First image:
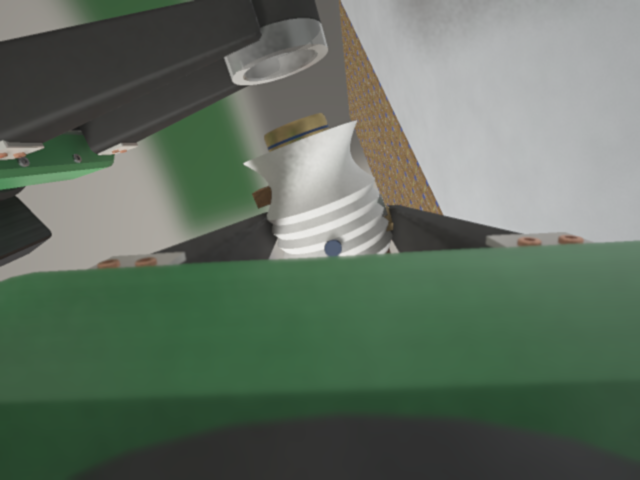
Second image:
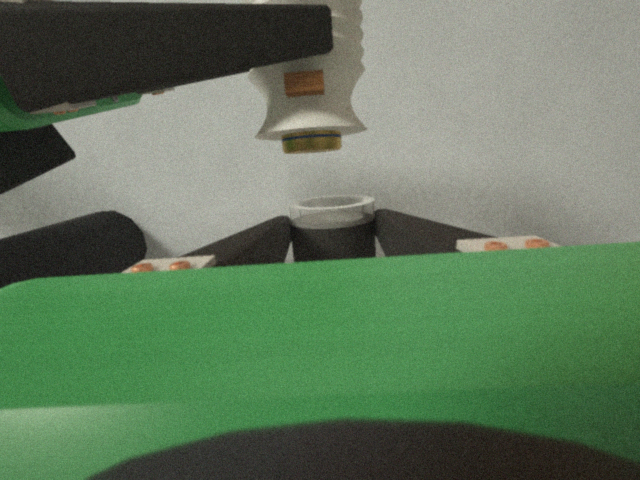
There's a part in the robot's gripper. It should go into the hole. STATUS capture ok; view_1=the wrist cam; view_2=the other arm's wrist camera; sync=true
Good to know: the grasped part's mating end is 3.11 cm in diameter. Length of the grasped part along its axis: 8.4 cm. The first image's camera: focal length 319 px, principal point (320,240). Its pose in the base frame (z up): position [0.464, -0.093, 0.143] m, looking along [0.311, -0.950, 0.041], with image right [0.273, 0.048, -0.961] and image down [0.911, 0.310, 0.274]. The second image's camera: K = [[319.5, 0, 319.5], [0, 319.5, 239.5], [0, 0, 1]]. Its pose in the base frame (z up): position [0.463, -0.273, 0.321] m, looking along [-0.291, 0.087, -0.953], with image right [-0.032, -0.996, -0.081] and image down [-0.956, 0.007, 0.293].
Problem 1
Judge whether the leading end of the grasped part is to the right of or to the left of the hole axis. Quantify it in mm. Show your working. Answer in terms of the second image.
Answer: Tip at (312,151), hole at (330,201)
Gap along the axis ≈ 27.2 mm
Pushed straight in, it lands at (316,202)
Its miss has a component of 14.6 px left
Scale that way ≈ 1.81 px/mm
Offset = 14.6 / 1.81 = 8.1 mm
Final answer: 8.1 mm left
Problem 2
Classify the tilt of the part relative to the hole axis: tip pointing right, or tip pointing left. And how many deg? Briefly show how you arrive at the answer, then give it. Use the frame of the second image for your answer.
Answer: Tip at (312,151)
30 mm back along its center line: (307,90)
If it were straight, that would be at (307,89)
The difference has a component of 0.0 px left
At about 1.98 px/mm, that's 0.0 / 1.98 = 0.0 mm
Its rear end leans asin(0.0 / 30) = 0° that way
Final answer: 0°
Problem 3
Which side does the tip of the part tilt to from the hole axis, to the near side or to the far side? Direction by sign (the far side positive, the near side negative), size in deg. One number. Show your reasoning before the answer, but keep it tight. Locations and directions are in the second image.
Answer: If it were straight, the part would be seen about 90° from end-on
It's seen about 93° from end-on
Its rear end leans 93 - 90 = 3° to the far side, so its tip points to the near side
Final answer: -3
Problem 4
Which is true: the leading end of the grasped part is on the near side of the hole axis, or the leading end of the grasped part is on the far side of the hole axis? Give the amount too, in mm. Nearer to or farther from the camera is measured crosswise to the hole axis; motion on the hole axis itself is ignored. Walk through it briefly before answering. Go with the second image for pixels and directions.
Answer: The second image: tip at (312,151), hole at (330,201)
The first image: tip at (293,124), hole at (280,66)
Let g be the gap along the axis, d the offset away from the second image's camera, and s the offset to the right in the second image
s ≈ -8.0 mm
In the second image it looks 26.6 mm out along the axis: 0.99 g + 0.15 d = 26.6
In the first image it looks -2.4 mm across the axis (right is positive): 1.0 d + 0.09 s = -2.4
Solving: g = 27.1 mm, d = -1.7 mm
Final answer: 1.7 mm to the near side
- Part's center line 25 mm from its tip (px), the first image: (311,174)
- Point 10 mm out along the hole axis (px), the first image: (287,88)
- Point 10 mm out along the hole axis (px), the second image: (329,183)
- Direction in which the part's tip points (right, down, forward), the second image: [0.07, 0.97, 0.22]
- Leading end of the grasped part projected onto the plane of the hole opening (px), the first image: (274,63)
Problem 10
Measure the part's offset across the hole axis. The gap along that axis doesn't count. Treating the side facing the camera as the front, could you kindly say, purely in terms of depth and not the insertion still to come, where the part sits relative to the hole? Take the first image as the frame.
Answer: In front of it
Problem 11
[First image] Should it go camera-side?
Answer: No.
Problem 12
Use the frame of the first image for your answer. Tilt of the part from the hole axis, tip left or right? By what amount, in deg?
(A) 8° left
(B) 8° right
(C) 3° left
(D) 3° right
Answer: C
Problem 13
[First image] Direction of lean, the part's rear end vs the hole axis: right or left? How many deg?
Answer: 3° right
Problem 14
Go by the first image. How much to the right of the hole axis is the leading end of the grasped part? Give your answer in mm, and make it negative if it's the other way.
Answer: -2.5
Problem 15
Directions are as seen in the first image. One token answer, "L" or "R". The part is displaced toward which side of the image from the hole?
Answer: L
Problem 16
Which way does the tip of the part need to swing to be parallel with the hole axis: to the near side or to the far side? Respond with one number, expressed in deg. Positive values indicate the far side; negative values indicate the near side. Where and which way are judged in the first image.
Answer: 0
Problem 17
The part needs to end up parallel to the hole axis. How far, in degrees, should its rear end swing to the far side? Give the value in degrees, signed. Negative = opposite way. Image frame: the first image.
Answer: 0
